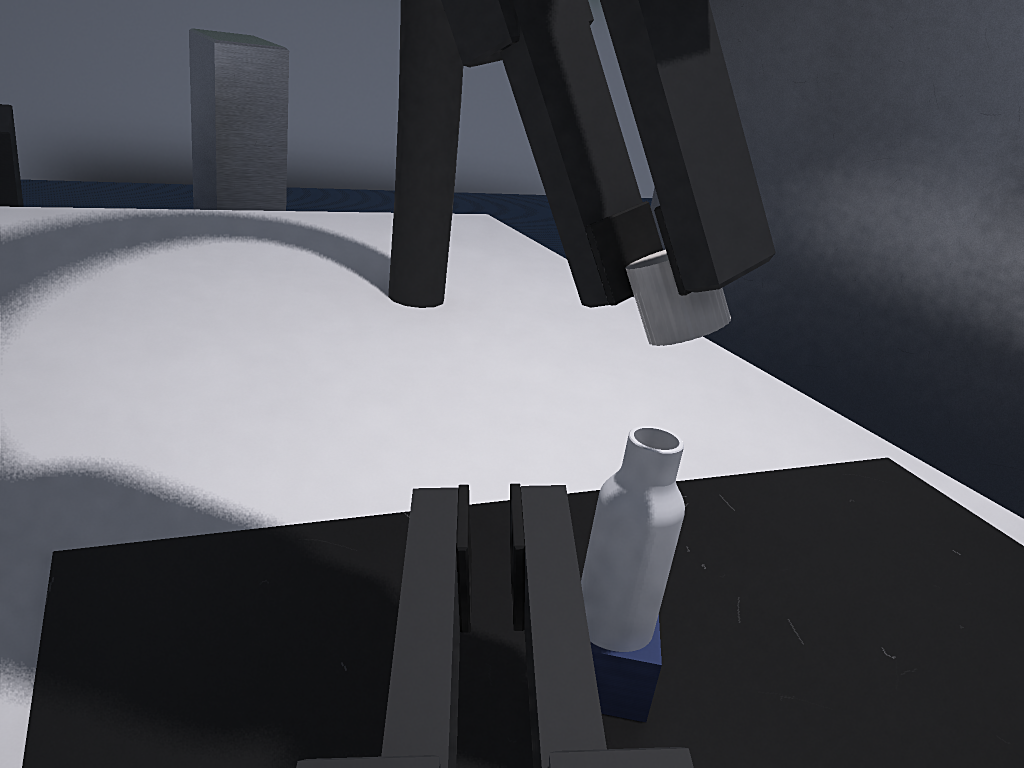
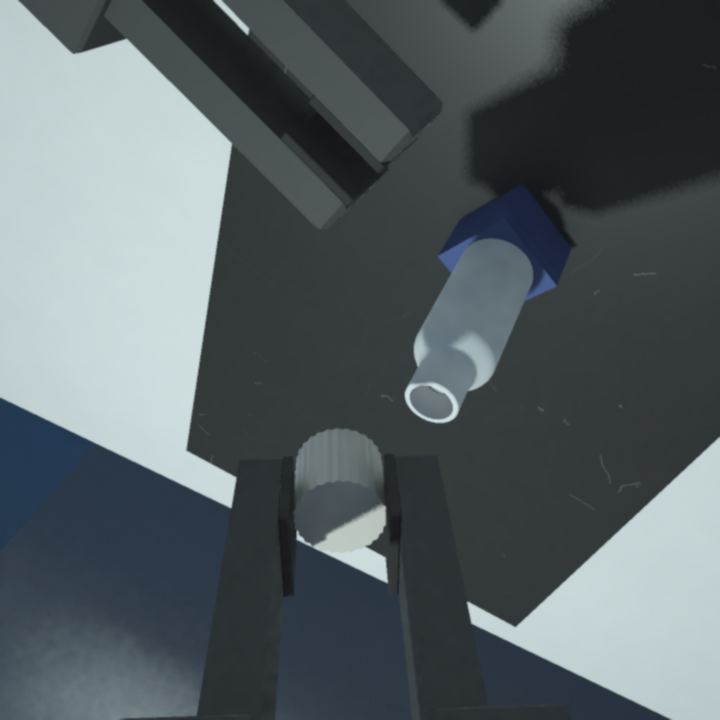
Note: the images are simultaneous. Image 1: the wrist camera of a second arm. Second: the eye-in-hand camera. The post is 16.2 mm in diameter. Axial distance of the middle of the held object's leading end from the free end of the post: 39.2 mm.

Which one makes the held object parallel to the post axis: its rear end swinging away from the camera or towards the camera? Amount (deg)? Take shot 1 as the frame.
towards, 3°

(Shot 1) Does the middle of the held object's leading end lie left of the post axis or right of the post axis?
right

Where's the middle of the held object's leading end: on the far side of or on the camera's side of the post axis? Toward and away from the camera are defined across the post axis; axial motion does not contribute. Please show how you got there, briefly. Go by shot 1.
Shot 1: leading end at x=689, y=330, post at x=656, y=438
Shot 2: leading end at x=339, y=463, post at x=431, y=402
Let g be the gap along the axis, d the offset away from shot 1's camera, and s the offset to the right in shot 1
s ≈ 1.9 mm
In shot 1 it looks 28.3 mm out along the axis: 0.9 g + 0.43 d = 28.3
In shot 2 it looks -13.6 mm across the axis (right is positive): 0.77 d - 0.63 s = -13.6
Solving: g = 39.1 mm, d = -16.1 mm
=> camera's side

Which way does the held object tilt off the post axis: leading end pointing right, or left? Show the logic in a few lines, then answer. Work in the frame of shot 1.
Leading end at x=689, y=330
10 mm back along its center line: x=678, y=292
If it were straight, that would be at x=698, y=292
The difference has a component of 19.6 px left
At about 4.11 px/mm, that's 19.6 / 4.11 = 4.8 mm
Its rear end leans asin(4.8 / 10) = 29° that way, so its leading end points right
=> right

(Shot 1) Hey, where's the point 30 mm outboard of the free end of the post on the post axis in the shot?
x=678, y=342

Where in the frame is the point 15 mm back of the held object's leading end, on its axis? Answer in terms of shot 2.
x=339, y=503

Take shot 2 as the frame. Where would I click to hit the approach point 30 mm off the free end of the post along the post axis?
x=393, y=480

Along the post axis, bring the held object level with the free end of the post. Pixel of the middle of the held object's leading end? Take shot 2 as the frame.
x=396, y=362

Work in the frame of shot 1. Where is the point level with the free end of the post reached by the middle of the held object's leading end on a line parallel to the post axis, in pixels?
x=657, y=465

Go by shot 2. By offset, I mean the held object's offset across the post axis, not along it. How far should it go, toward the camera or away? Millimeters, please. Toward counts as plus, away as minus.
-8.2 mm

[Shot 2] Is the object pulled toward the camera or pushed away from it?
pulled

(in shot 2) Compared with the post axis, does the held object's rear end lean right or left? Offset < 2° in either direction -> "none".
right
